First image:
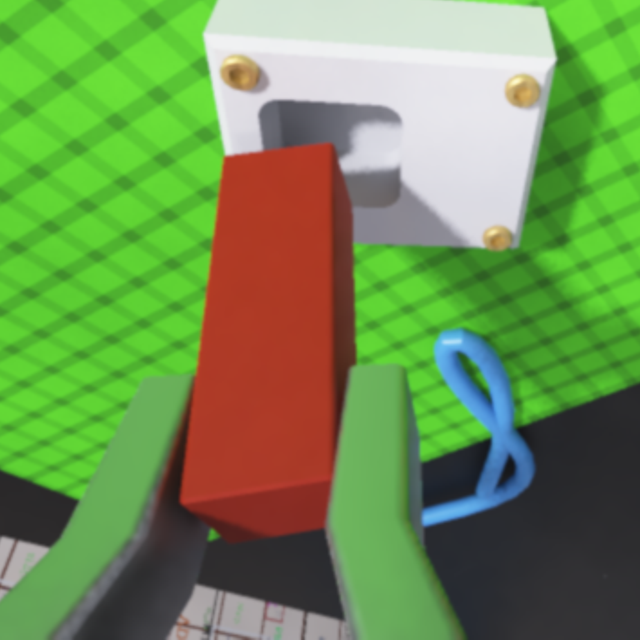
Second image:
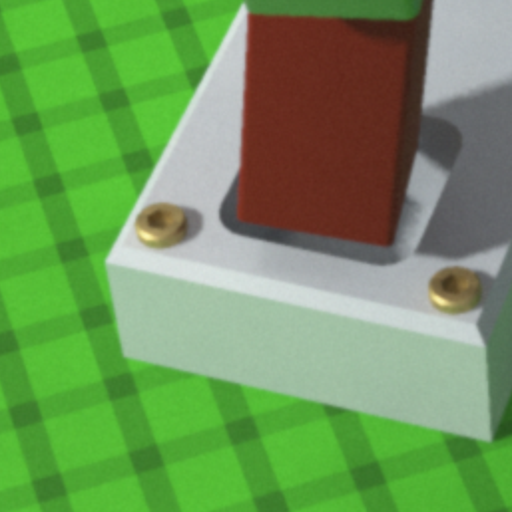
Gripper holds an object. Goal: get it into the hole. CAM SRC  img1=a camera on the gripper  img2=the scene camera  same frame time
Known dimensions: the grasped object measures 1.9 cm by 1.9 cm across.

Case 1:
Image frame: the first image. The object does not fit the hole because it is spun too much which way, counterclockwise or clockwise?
counterclockwise

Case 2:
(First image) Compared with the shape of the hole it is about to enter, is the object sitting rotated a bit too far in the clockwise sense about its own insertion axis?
No

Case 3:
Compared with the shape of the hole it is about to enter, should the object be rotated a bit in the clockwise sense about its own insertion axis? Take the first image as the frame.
Yes

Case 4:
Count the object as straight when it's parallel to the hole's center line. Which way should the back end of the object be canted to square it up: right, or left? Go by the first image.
It should be canted left.

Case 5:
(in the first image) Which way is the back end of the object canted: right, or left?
It's canted right.

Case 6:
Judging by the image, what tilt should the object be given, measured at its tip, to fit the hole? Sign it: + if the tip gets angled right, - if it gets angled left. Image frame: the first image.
6°

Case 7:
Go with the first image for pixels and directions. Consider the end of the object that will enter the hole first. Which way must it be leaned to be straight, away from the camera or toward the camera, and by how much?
Away from the camera, 5°

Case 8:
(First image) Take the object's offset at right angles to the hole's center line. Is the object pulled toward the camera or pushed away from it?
pushed

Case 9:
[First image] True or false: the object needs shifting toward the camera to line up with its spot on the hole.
True

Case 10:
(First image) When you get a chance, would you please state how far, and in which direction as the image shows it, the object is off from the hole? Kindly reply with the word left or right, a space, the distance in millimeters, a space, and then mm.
left 7 mm

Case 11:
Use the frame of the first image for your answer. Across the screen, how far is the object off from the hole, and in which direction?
7 mm to the left
